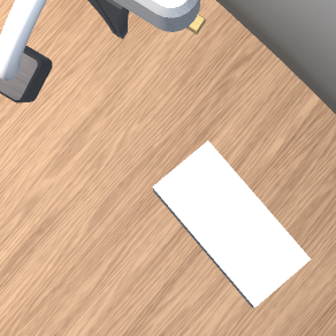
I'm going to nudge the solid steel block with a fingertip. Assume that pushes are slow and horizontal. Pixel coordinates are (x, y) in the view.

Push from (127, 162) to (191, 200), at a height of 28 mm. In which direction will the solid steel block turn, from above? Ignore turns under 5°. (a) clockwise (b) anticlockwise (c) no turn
c
